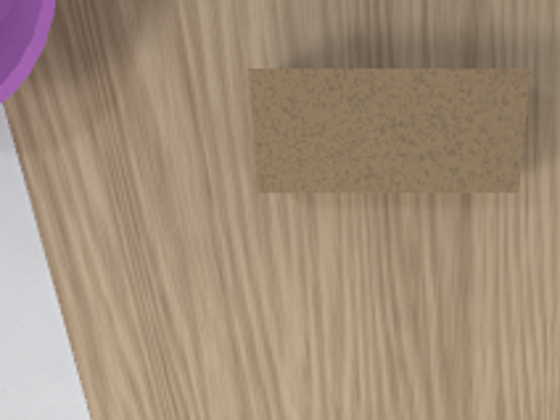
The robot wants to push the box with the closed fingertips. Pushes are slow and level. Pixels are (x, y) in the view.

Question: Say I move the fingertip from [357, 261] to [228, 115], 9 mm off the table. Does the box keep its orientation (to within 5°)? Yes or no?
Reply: No
